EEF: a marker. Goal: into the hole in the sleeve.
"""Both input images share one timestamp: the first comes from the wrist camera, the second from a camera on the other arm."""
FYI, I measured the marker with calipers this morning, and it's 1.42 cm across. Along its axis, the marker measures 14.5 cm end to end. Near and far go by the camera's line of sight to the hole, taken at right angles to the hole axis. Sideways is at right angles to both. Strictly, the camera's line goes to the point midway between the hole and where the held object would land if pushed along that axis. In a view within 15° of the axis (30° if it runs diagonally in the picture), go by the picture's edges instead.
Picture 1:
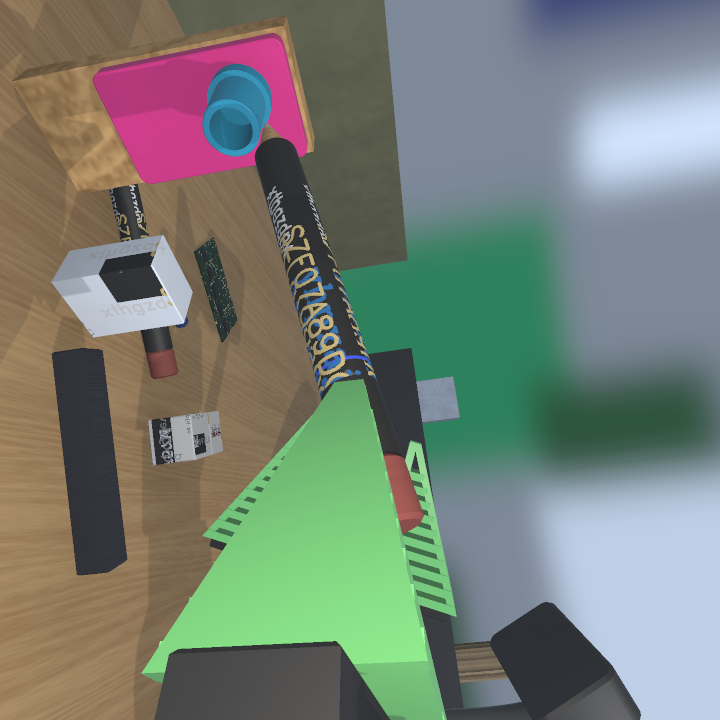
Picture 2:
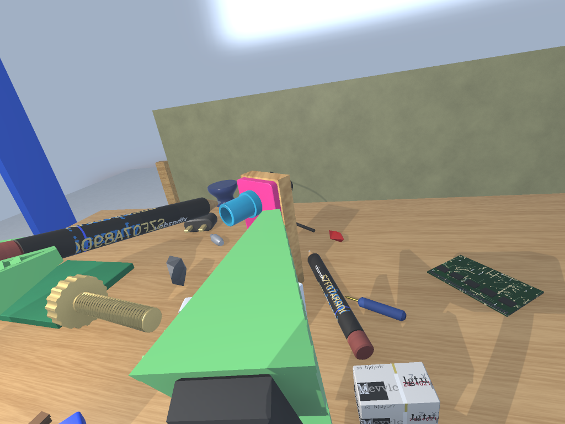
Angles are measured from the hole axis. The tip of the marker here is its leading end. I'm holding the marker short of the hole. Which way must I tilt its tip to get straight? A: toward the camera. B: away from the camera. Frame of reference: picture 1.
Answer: B
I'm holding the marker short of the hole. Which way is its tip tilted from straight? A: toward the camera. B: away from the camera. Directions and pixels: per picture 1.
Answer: A
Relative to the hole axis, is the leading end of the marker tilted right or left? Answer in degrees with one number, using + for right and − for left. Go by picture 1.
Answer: -17
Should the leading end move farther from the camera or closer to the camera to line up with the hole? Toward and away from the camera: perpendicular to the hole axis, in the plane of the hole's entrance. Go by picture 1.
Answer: farther
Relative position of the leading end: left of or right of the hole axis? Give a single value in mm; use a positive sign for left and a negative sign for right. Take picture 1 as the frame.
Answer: -11
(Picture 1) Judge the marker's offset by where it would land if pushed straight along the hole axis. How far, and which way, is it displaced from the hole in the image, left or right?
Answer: 11 mm right
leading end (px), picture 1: [266, 124]
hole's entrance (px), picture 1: [231, 129]
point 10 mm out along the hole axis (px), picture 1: [227, 141]
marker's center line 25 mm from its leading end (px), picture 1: [279, 168]
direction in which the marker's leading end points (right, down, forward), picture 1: [-0.27, -0.81, 0.52]
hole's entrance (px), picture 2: [226, 215]
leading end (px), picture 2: [220, 202]
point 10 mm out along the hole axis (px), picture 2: [216, 220]
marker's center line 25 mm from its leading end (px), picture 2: [197, 208]
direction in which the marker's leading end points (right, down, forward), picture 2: [0.51, -0.22, 0.83]
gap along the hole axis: 2 mm
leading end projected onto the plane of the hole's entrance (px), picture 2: [222, 201]
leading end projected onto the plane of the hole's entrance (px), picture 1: [266, 121]
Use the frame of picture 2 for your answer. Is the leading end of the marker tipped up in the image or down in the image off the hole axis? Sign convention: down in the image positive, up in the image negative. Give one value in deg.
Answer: 6
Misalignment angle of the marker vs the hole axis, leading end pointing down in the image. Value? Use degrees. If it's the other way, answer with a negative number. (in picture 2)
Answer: 6
